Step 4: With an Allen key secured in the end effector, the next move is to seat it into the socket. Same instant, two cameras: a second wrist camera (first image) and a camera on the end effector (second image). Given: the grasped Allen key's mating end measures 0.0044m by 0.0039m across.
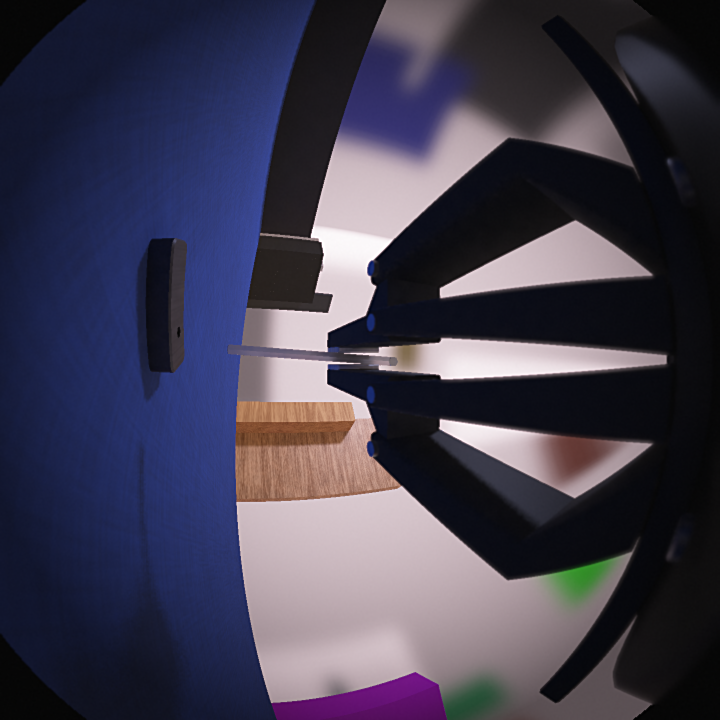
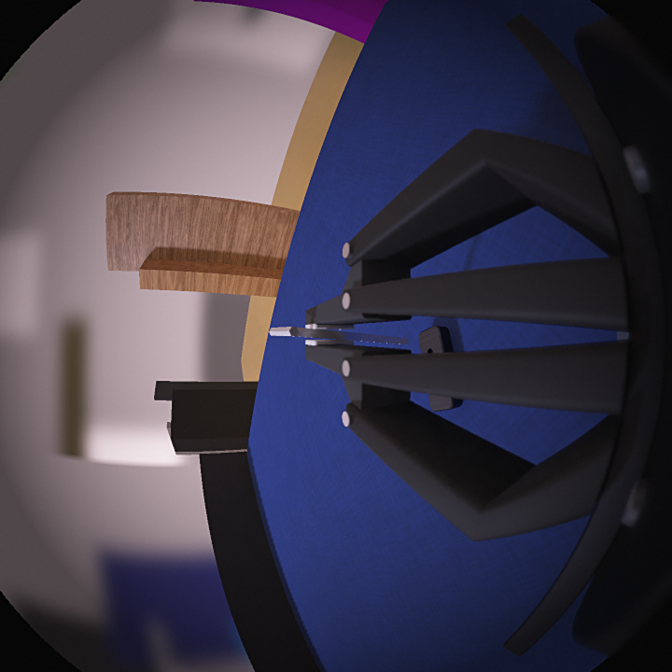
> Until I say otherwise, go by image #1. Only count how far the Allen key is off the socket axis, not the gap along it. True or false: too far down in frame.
True
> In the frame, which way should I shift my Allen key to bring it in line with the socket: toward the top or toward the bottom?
top
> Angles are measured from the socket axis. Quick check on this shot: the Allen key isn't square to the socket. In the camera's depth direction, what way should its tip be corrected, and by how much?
Toward the camera, 5°
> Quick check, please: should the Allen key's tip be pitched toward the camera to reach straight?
Yes
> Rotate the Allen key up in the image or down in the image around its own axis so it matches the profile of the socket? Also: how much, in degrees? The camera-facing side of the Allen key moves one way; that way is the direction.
Unclear from this view: somewhere between 5 degrees down and 47 degrees down. I'd look again from closer, or from another side.
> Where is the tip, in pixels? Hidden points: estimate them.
[228, 349]
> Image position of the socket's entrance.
[178, 332]
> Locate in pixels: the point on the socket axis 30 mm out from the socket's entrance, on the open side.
[247, 334]
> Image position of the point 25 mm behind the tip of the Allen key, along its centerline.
[288, 353]
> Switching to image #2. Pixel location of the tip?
[406, 341]
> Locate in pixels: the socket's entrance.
[430, 352]
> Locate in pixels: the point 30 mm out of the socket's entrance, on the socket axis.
[394, 352]
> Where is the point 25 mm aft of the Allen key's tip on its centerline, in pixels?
[373, 338]
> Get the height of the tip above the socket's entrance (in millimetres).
22.2
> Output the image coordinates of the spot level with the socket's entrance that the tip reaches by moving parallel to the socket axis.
[431, 341]
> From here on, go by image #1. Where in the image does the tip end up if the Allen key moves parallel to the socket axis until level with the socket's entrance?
[177, 347]
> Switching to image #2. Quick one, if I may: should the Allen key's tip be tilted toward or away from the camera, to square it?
Toward
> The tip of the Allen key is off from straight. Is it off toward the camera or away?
away
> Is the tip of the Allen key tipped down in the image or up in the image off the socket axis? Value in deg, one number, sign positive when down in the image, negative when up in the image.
2
